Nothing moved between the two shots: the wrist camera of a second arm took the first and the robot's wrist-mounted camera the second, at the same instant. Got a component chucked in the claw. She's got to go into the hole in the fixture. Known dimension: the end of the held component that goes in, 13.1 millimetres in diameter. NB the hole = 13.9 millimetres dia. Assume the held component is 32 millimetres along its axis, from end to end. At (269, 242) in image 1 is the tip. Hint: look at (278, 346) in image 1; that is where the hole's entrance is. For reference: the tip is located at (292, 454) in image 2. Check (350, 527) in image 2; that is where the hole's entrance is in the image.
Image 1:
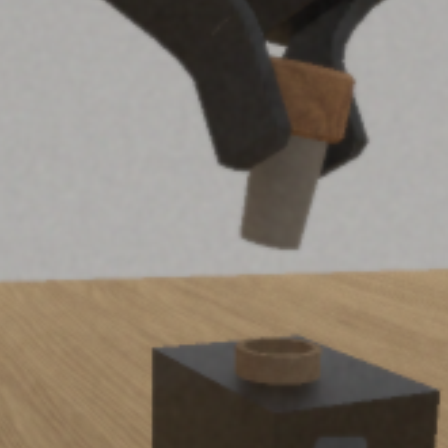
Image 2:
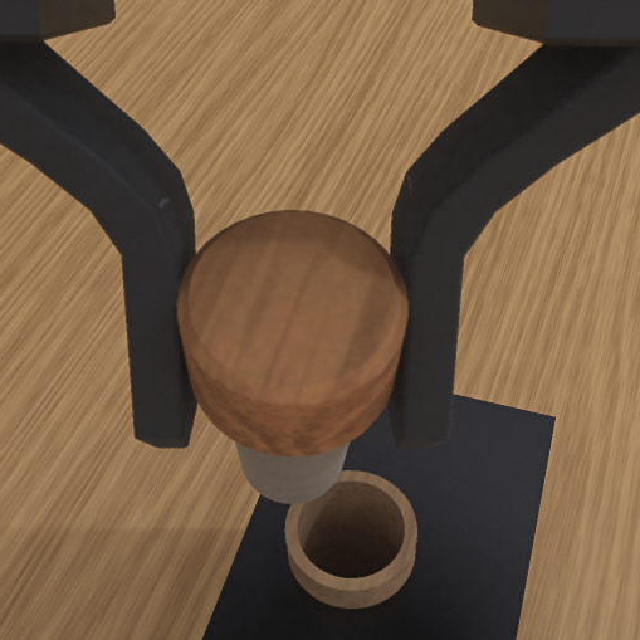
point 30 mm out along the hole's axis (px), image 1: (285, 192)
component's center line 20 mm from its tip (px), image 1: (291, 133)
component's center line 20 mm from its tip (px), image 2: (292, 367)
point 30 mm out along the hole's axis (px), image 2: (348, 390)
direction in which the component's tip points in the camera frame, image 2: [-0.01, 0.50, 0.86]
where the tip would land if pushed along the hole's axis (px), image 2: (301, 543)
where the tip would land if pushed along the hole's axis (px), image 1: (265, 353)
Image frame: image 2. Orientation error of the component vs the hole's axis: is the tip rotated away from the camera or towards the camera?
away
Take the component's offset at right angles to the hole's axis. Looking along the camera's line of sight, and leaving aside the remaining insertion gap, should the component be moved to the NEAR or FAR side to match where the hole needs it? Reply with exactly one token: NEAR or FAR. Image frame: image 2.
FAR
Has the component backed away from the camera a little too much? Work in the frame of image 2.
No
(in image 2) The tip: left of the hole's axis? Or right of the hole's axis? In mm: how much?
6.4 mm left
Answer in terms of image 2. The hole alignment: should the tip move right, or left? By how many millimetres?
6.4 mm right
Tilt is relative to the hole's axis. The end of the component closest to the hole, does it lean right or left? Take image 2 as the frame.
It leans left.
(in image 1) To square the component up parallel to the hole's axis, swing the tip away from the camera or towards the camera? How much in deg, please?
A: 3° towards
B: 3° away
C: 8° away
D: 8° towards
A
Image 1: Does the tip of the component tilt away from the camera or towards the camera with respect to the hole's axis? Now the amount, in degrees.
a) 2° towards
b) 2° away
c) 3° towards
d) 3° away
d
